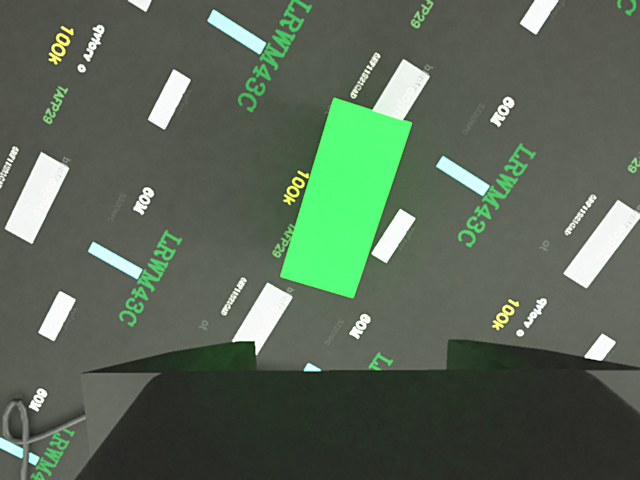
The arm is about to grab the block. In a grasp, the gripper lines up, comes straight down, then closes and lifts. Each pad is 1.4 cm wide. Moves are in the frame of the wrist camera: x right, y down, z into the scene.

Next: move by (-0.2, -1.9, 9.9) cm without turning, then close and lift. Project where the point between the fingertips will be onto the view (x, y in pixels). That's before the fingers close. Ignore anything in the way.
(335, 277)

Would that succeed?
Yes

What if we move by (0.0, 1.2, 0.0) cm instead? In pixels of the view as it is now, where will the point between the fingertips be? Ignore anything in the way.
(351, 394)

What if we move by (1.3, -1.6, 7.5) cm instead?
(366, 287)
